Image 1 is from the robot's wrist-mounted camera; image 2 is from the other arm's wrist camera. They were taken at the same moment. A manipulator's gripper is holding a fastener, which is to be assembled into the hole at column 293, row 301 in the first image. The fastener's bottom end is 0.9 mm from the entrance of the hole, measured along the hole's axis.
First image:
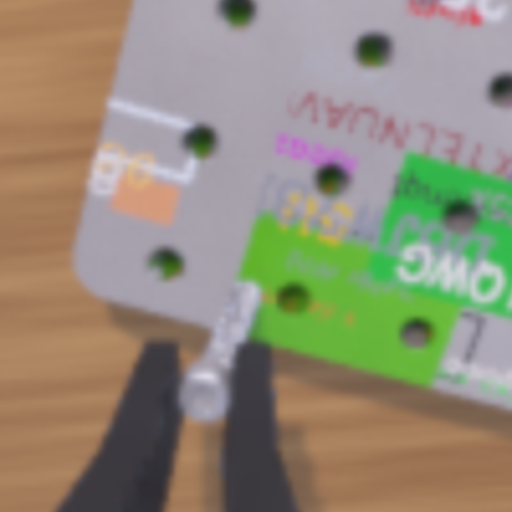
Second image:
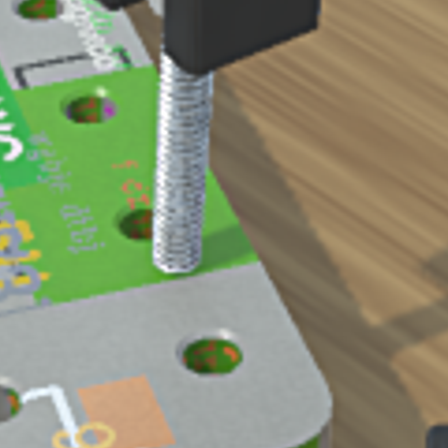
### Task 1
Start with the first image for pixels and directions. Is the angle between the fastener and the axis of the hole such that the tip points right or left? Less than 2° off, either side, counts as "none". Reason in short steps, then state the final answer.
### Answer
Tip at (246, 294)
30 mm back along its center line: (212, 376)
If it were straight, that would be at (235, 376)
The difference has a component of 23.2 px left
At about 6.93 px/mm, that's 23.2 / 6.93 = 3.3 mm
Its tail end leans asin(3.3 / 30) = 6° that way, so its tip points right
=> right

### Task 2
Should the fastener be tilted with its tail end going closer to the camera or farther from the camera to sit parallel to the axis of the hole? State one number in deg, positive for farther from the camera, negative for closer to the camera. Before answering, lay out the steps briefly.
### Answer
Tip at (246, 294)
30 mm back along its center line: (212, 376)
If it were straight, that would be at (235, 376)
The difference has a component of 2.3 px farther from the camera
At about 6.15 px/mm, that's 2.3 / 6.15 = 0.4 mm
Its tail end leans asin(0.4 / 30) = 1° that way, so its tip points closer to the camera
=> -1

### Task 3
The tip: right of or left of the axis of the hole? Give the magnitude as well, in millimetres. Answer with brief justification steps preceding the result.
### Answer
Tip at (246, 294), hole at (293, 301)
Gap along the axis ≈ 0.9 mm
Pushed straight in, it lands at (246, 291)
Its miss has a component of 47.6 px left
Scale that way ≈ 6.01 px/mm
Offset = 47.6 / 6.01 = 7.9 mm
=> left, 7.9 mm
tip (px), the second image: (176, 258)
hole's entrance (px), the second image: (147, 220)
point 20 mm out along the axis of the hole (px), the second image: (141, 55)
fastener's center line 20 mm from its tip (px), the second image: (185, 102)
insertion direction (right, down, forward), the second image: [0.03, 0.75, 0.66]
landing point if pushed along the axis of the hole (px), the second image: (176, 265)

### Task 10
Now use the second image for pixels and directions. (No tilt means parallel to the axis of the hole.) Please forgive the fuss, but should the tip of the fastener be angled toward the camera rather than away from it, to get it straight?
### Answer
Yes
